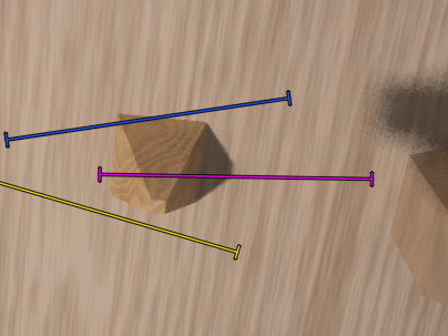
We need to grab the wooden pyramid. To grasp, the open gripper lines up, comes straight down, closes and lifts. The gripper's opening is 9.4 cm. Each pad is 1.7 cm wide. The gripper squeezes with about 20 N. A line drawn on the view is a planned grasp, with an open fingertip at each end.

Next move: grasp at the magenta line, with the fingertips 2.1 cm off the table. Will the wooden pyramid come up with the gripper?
Yes
